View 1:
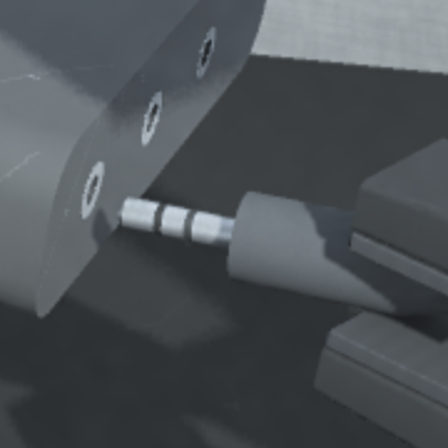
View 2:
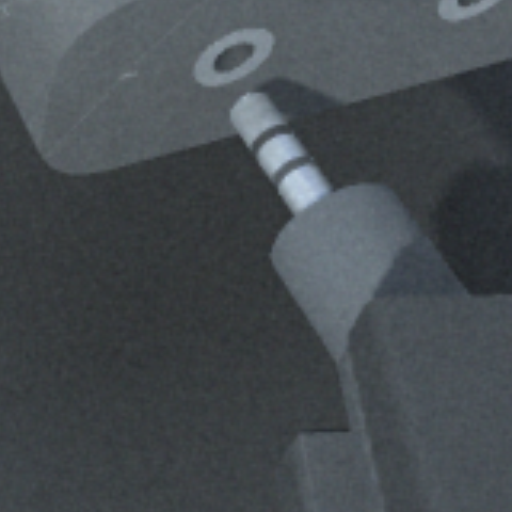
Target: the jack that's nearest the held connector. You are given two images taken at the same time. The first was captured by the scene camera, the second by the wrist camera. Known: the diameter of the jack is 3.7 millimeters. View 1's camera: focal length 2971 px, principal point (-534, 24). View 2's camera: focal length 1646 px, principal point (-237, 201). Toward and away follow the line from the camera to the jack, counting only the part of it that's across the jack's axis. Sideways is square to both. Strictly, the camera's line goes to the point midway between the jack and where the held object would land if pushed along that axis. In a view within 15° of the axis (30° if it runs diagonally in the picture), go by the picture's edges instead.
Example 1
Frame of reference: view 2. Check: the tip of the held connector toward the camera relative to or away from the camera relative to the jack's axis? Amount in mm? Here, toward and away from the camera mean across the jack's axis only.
away, 0.8 mm
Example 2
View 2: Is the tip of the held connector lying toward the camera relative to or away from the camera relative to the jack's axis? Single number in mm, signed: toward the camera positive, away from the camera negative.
-0.8
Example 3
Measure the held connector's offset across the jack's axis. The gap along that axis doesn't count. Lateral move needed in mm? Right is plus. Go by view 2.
1.0 mm
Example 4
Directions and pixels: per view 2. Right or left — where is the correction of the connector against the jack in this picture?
Right
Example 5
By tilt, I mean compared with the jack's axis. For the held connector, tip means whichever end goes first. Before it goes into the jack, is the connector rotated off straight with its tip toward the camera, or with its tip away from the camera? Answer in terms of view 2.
It's rotated with its tip away from the camera.
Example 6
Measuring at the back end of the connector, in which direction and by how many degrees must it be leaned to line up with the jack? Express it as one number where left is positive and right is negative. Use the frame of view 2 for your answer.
+3°
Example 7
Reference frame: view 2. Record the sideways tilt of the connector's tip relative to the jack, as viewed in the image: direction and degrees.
Left, 3°
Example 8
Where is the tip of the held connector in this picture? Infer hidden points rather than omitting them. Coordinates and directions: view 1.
(121, 210)
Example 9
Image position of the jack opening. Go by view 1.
(92, 190)
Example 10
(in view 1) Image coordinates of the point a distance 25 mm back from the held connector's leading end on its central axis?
(339, 256)
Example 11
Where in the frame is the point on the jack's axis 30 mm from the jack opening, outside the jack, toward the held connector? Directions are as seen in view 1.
(347, 269)
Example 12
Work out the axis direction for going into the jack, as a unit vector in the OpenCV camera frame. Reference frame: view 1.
[-0.87, -0.27, 0.42]
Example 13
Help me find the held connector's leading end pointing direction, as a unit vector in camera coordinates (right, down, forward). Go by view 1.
[-0.87, -0.17, 0.46]
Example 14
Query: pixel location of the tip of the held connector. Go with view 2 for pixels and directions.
(246, 104)
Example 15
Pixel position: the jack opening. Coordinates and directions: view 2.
(233, 57)
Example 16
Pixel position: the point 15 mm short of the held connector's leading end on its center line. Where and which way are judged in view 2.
(340, 240)
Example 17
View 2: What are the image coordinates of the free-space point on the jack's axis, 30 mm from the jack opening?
(420, 364)
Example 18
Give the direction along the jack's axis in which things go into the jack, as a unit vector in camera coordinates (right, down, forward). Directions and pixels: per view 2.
[-0.29, -0.79, 0.54]
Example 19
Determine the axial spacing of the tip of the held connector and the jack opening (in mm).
4.0 mm
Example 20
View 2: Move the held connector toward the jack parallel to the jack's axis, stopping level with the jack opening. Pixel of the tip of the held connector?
(224, 68)
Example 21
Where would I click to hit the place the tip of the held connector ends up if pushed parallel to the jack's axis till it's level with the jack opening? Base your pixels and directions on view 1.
(88, 200)
